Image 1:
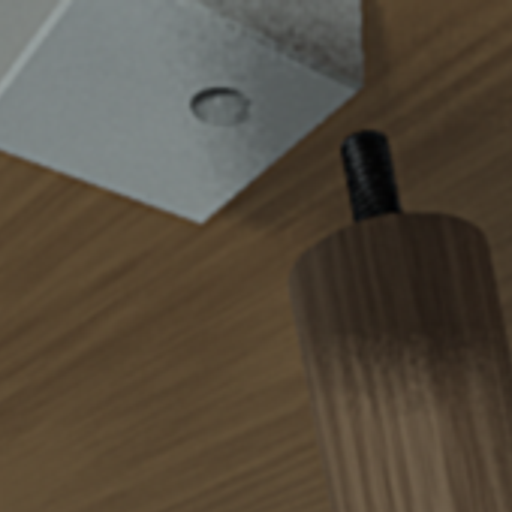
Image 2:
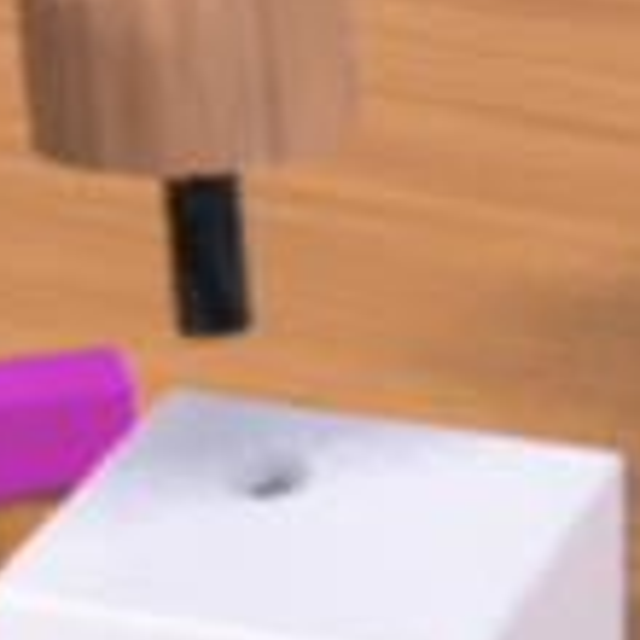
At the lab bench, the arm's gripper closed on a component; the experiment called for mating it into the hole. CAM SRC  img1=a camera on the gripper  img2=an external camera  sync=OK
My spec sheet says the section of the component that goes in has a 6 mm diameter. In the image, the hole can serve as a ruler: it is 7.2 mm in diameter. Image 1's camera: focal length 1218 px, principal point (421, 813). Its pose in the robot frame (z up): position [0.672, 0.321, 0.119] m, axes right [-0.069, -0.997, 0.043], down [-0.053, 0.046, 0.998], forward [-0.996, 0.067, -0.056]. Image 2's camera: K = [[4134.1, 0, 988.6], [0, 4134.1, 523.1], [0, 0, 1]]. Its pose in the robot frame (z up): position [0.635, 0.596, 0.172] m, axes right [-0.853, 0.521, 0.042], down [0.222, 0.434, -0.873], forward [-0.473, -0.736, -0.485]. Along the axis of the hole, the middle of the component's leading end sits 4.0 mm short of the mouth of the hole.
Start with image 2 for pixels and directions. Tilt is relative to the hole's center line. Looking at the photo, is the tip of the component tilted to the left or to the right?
To the right.
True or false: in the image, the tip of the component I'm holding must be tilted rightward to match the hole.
False
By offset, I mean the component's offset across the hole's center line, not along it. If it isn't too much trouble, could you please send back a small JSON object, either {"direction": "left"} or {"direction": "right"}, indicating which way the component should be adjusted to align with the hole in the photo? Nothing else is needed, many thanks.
{"direction": "right"}
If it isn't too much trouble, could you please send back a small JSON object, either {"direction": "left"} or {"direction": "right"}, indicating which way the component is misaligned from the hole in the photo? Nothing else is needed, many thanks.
{"direction": "left"}
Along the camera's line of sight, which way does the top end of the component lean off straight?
Away from the camera
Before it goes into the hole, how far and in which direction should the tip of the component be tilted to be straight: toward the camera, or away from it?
8° away from the camera
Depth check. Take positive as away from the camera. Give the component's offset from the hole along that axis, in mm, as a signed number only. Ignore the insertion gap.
+15.9
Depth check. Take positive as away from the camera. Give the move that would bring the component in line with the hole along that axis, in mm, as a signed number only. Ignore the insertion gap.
-15.9
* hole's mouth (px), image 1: (221, 107)
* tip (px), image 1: (364, 144)
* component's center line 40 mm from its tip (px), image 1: (429, 477)
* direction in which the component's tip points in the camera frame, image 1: [-0.19, -0.98, 0.05]
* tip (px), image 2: (214, 328)
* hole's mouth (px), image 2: (264, 475)
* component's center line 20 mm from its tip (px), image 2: (189, 67)
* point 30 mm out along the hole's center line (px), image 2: (245, 88)
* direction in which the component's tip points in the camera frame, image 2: [0.02, 0.93, 0.37]
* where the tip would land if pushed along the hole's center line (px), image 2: (216, 376)
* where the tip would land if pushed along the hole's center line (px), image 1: (362, 111)
